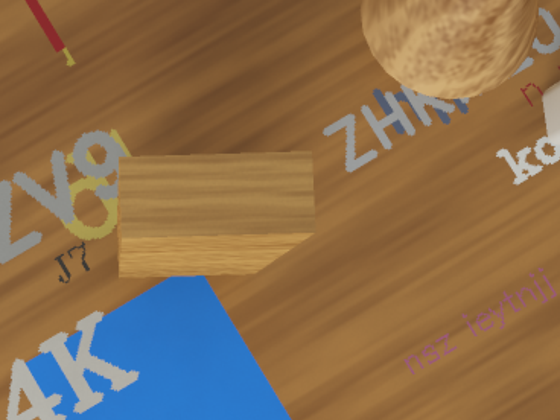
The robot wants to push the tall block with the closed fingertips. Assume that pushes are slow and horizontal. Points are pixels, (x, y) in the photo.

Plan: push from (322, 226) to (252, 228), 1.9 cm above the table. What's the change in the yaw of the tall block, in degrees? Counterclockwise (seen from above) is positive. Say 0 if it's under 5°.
0
